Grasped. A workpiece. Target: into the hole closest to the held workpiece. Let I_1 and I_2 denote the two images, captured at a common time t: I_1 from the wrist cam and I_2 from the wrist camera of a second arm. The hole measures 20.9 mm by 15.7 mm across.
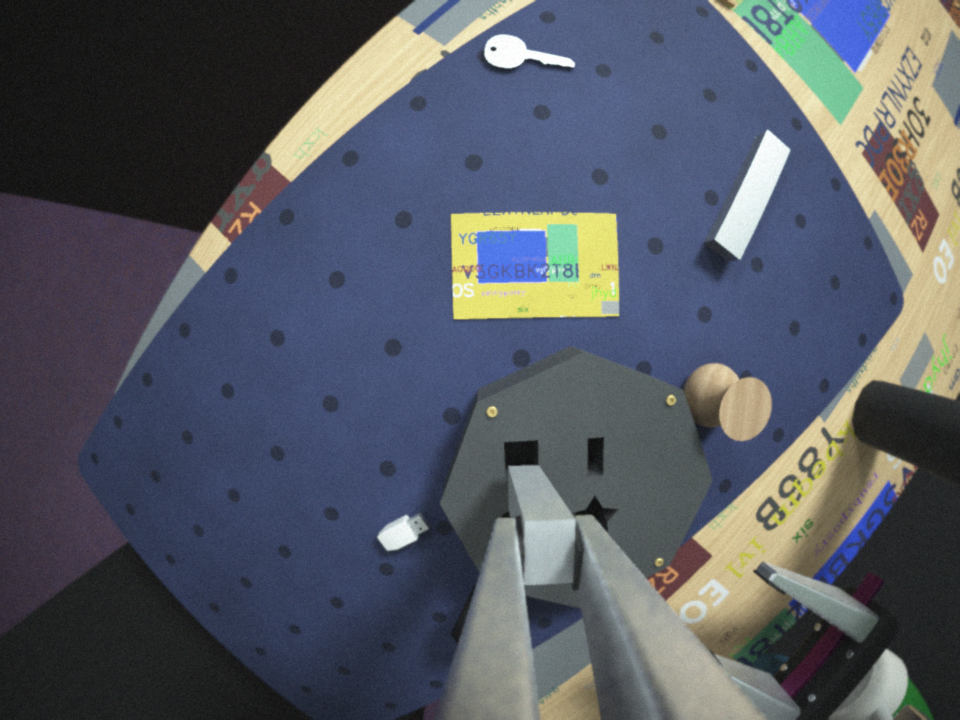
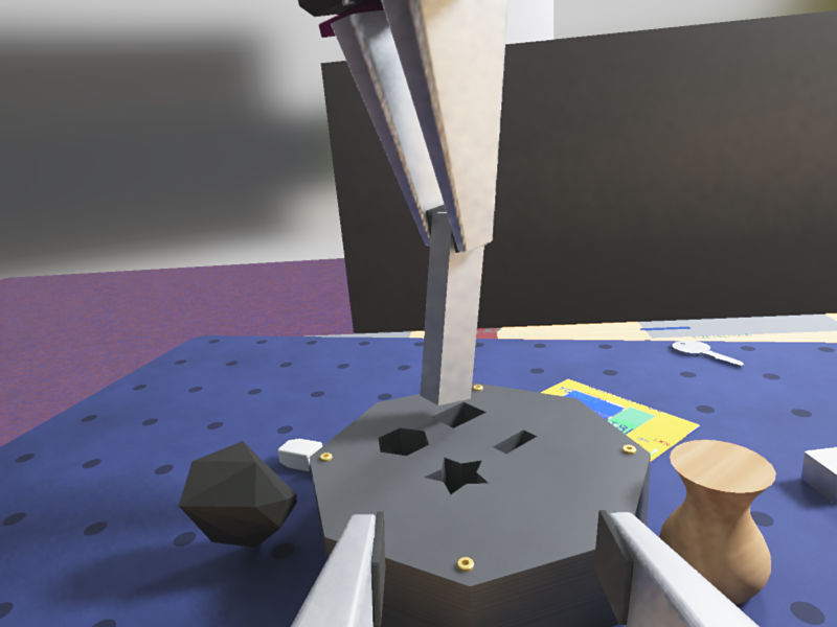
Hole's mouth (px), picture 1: (521, 462)
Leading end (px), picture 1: (523, 486)
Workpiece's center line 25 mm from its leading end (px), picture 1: (528, 500)
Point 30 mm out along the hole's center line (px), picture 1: (527, 487)
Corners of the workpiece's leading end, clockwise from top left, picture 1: (508, 465), (538, 465), (538, 506), (508, 506)
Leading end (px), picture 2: (445, 397)
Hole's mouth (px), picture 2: (458, 414)
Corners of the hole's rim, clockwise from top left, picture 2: (430, 417), (463, 401), (486, 412), (453, 428)
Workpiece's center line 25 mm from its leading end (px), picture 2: (449, 343)
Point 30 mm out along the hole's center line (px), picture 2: (454, 354)
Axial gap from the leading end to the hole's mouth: 12 mm
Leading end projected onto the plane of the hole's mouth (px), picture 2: (446, 419)
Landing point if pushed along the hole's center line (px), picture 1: (521, 476)
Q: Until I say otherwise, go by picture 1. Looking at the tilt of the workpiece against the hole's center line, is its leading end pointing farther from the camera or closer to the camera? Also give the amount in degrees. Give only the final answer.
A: 9.7° farther
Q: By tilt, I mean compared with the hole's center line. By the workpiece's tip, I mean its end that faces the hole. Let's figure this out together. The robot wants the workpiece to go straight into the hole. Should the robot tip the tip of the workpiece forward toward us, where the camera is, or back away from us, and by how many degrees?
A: Forward toward us, 9.7 degrees.
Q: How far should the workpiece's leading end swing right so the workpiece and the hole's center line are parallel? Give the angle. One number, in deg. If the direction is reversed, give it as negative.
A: 2.3
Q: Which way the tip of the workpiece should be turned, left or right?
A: It should be turned to the right.
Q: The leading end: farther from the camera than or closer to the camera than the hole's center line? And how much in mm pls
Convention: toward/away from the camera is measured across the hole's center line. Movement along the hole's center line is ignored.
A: 7 mm farther
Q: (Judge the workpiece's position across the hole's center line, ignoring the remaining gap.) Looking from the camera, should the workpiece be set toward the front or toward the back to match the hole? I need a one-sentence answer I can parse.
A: It should be set toward the front.
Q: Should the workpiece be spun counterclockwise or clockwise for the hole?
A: Counterclockwise
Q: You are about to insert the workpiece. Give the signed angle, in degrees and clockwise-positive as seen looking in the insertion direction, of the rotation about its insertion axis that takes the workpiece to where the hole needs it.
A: -2.5°
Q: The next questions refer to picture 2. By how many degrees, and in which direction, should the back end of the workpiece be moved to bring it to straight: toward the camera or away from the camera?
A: 6.0°, toward the camera
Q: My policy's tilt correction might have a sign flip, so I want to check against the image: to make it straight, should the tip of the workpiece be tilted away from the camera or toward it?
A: The tip should be tilted away from the camera.
